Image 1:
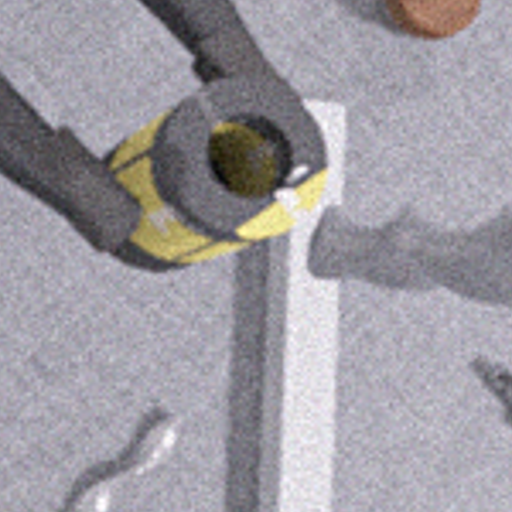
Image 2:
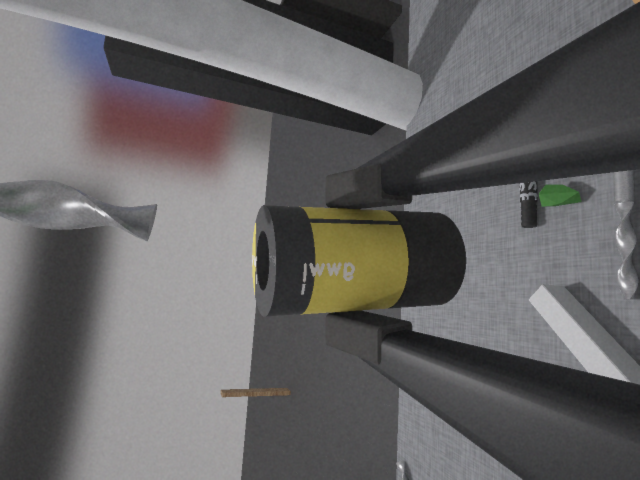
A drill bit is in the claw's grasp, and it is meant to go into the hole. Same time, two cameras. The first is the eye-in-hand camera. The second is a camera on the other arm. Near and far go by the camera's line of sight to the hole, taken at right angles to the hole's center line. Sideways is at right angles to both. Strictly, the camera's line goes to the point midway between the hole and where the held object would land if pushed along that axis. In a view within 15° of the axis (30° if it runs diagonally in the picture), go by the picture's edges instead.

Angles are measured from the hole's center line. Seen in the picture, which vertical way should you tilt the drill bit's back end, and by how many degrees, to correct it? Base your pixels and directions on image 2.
Down, 9.3°

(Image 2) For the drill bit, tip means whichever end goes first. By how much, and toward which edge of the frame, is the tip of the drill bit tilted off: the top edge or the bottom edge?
9.3° toward the bottom edge

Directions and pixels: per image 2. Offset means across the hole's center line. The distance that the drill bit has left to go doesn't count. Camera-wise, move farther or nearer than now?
Nearer

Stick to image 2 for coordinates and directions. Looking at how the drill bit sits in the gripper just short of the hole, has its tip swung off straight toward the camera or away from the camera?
Its tip has swung 4.5° toward the camera.

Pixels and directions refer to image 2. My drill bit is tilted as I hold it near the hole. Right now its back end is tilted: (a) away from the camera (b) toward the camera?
a

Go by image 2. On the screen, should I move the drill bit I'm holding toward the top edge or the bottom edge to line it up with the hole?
bottom

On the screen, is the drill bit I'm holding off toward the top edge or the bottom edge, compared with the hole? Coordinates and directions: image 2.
top
